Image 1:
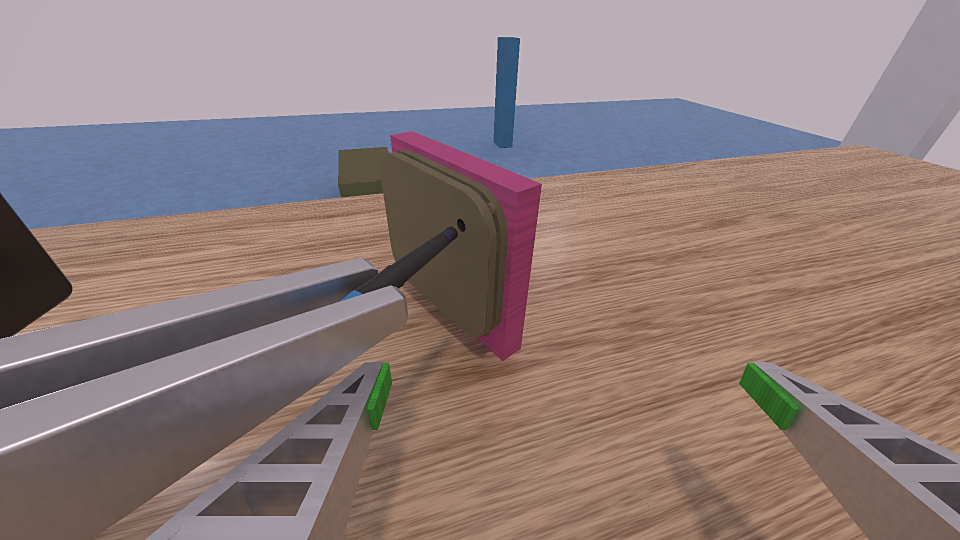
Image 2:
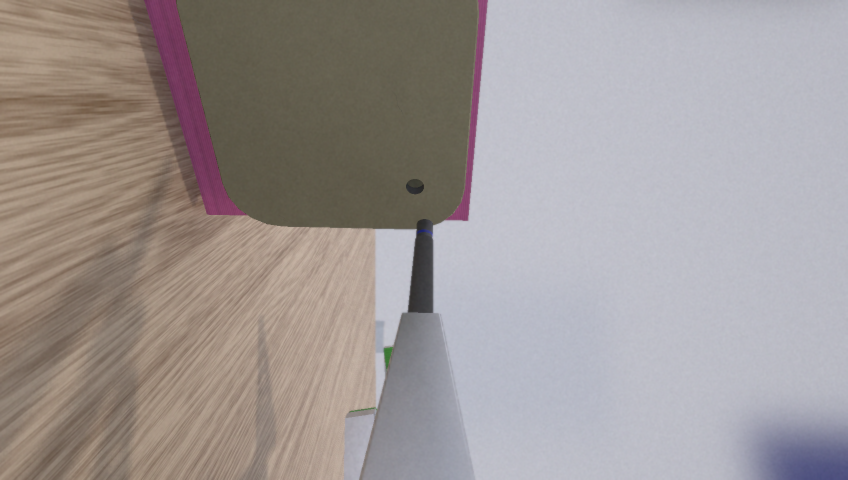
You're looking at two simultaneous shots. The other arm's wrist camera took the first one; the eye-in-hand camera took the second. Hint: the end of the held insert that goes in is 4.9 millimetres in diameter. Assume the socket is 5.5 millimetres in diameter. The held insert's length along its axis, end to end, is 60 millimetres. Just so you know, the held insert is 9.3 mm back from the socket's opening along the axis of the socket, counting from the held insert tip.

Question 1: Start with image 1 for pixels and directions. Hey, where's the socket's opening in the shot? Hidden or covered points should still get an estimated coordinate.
(461, 225)
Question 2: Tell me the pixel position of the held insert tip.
(452, 232)
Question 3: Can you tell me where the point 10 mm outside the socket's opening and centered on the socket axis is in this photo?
(440, 233)
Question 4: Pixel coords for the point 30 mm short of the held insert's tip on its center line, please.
(396, 274)
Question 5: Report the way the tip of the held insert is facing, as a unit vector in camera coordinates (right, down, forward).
[0.52, -0.51, 0.68]
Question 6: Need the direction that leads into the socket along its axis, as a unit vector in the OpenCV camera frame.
[0.76, -0.37, 0.54]
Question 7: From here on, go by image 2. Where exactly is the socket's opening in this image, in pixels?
(415, 186)
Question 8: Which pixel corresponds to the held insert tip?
(424, 223)
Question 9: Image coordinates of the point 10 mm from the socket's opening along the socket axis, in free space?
(414, 205)
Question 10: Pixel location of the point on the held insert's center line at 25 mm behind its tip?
(421, 299)
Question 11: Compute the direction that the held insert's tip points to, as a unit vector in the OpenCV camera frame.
[0.04, -0.83, 0.55]
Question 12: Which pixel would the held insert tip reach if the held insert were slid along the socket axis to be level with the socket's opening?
(425, 205)
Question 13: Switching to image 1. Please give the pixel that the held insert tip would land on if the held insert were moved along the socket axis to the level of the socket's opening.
(472, 224)
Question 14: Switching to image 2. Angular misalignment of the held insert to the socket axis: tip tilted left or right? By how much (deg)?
right, 1 deg
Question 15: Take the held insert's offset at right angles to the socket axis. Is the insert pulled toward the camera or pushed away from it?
pushed
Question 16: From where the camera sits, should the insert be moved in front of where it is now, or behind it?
in front
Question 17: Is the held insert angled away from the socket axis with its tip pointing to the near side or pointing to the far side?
near side
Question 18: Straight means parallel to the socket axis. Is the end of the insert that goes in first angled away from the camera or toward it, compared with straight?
toward
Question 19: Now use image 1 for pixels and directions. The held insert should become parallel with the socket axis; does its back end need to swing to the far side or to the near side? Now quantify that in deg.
far side, 14 deg
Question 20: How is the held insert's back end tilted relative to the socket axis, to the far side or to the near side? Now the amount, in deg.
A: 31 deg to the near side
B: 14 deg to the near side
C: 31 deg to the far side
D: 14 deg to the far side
B
